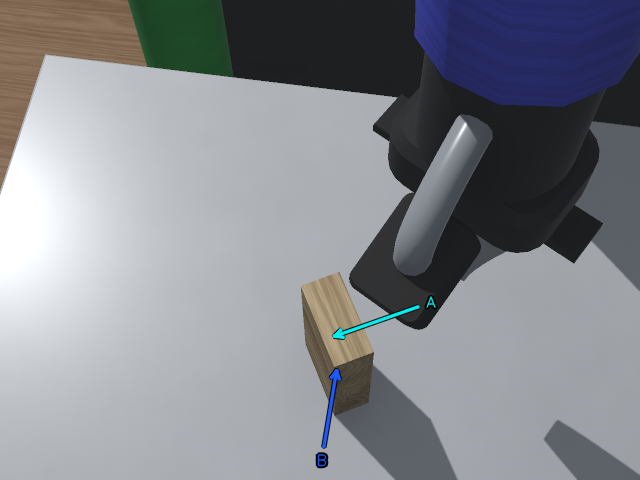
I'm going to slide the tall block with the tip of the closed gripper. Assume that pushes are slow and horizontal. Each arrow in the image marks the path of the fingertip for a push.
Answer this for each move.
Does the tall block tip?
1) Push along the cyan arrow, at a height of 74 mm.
Yes
